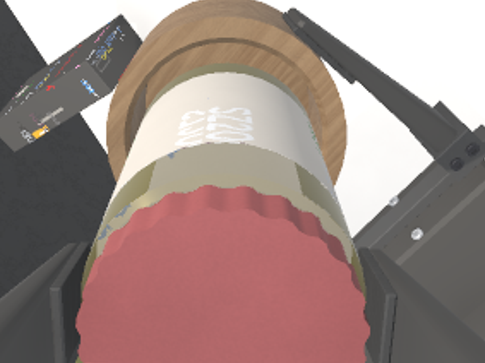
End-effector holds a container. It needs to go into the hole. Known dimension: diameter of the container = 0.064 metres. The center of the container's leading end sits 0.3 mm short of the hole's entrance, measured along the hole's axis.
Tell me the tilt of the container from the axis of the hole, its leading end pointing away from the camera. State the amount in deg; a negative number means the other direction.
-0.2
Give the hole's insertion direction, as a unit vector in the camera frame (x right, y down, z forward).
[0.02, -0.47, 0.88]
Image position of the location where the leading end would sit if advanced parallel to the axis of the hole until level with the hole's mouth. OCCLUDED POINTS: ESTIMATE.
x=225, y=151
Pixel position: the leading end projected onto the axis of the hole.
x=226, y=143
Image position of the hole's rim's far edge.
x=224, y=231
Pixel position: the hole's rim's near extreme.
x=227, y=43
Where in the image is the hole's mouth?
x=226, y=143
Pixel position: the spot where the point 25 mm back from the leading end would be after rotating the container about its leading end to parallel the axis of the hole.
x=225, y=175
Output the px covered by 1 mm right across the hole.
2.8
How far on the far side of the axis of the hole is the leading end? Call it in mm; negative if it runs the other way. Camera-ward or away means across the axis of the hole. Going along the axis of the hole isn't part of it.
2.9
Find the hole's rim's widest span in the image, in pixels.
193
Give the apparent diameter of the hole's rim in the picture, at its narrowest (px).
187
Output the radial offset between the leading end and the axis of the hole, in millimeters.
2.9
